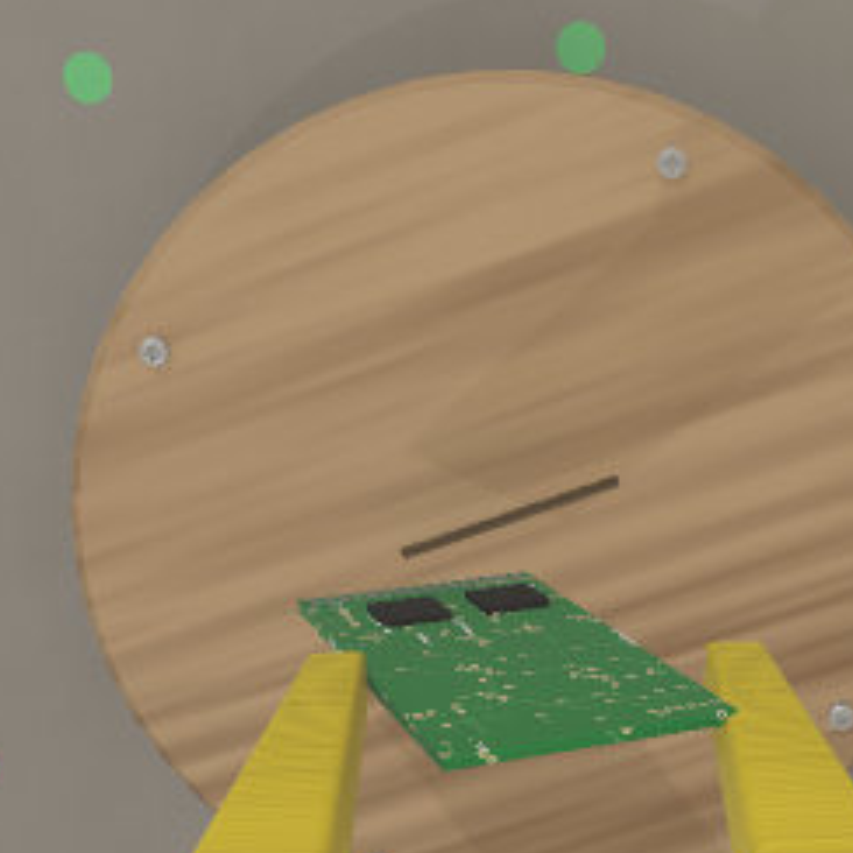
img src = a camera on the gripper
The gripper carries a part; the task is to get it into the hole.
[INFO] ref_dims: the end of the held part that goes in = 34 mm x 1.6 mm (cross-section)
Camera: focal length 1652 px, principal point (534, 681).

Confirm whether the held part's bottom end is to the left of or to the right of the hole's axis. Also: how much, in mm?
13 mm left

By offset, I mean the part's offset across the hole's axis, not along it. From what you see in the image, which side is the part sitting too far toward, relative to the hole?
The left

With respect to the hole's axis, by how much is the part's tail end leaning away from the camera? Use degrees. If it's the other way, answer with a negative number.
-6.1

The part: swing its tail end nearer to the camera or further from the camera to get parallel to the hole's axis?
further

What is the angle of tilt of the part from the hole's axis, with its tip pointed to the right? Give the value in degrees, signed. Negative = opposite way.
-19.2

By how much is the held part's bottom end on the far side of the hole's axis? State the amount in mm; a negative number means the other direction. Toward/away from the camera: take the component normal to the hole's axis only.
9

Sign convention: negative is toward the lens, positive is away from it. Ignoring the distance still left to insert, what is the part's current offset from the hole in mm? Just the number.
9

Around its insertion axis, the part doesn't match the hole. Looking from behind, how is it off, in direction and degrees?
Clockwise by 17.9°

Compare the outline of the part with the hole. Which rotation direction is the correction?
Counterclockwise
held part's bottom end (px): (414, 590)
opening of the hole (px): (509, 517)
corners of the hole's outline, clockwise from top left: (399, 548), (616, 474), (620, 486), (404, 560)
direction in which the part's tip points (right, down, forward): [-0.35, -0.28, 0.89]
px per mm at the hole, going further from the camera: 6.5
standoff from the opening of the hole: 13 mm
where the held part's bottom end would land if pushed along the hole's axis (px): (419, 563)
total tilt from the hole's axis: 20.1°
